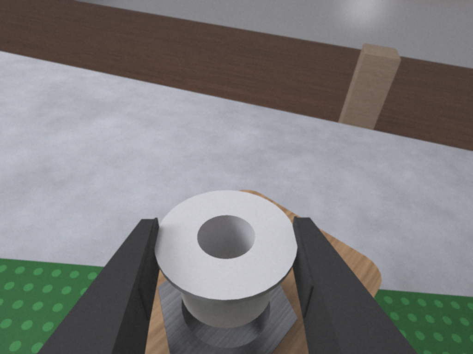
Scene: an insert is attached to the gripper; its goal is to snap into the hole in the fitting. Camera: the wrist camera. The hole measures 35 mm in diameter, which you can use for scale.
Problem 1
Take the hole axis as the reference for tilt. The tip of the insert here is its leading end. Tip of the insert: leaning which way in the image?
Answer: Right

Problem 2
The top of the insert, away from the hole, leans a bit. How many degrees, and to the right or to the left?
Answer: 5° to the left

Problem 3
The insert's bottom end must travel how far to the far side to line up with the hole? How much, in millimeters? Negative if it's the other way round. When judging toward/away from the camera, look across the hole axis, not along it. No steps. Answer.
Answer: 1.6

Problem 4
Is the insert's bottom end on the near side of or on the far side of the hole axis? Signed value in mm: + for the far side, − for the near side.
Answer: -1.6
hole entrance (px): [226, 302]
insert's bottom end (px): [226, 283]
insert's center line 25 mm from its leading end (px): [226, 237]
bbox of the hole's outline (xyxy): [181, 265, 270, 347]
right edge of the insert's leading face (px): [271, 288]
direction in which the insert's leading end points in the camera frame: [-0.01, 0.80, 0.61]
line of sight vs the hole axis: 32 deg
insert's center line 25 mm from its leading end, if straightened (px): [232, 237]
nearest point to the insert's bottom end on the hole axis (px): [229, 280]
